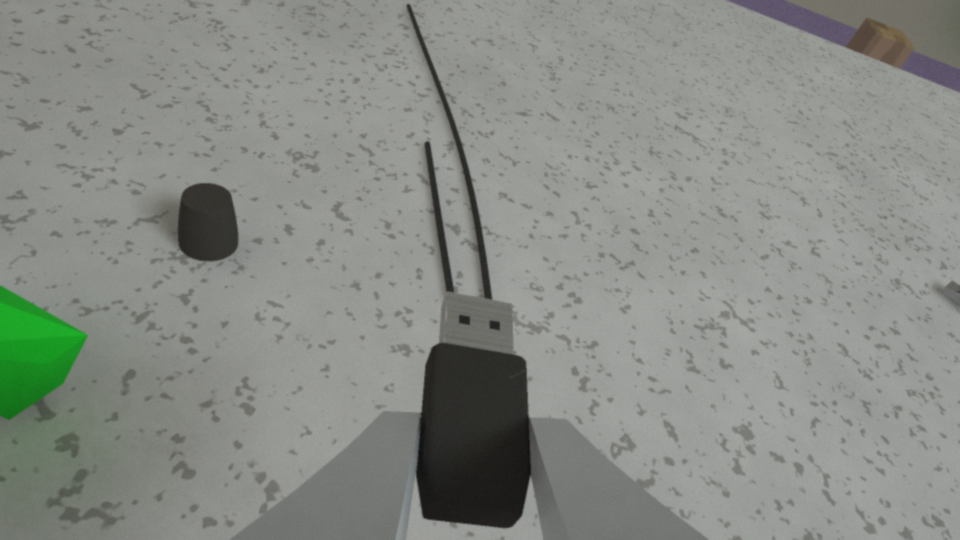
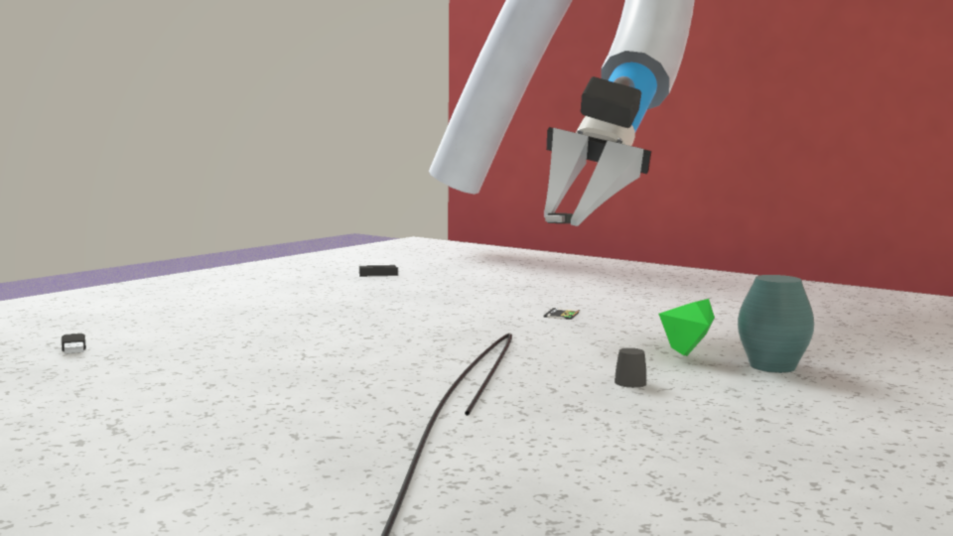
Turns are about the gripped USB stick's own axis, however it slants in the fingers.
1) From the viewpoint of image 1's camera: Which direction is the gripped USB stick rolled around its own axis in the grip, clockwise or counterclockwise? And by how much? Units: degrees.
clockwise, 11.9°
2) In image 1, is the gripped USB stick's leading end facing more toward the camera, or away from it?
away
